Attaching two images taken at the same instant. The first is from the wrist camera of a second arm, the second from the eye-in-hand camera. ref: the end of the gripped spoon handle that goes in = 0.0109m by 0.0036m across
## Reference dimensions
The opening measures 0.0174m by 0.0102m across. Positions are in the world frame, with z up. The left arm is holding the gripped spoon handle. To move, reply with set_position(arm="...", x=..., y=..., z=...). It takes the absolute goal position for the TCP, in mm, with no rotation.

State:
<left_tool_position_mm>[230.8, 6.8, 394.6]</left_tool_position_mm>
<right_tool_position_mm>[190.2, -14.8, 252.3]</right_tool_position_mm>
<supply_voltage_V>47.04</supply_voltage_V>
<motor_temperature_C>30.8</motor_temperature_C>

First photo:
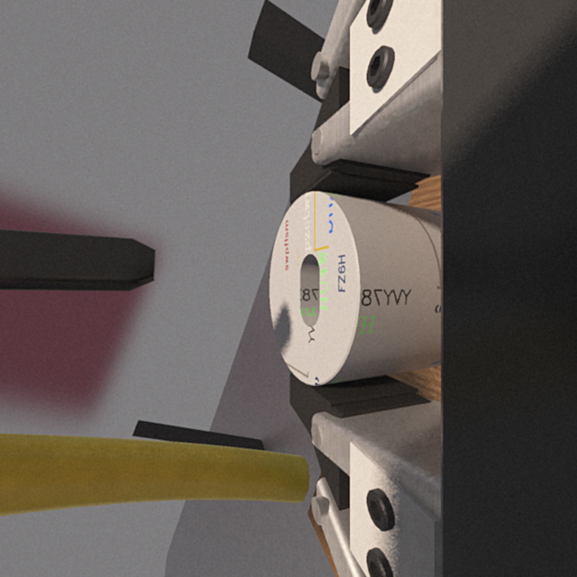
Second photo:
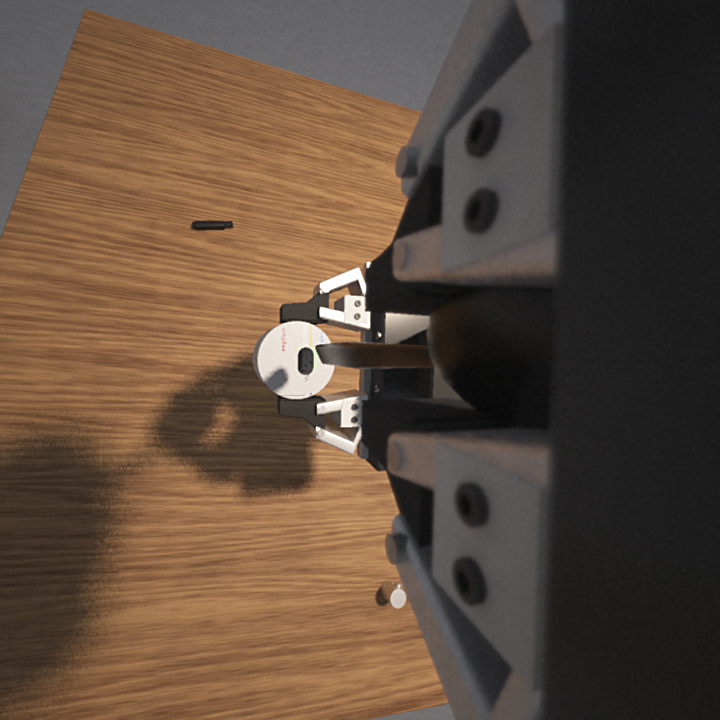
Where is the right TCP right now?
[190.2, -14.8, 252.3]
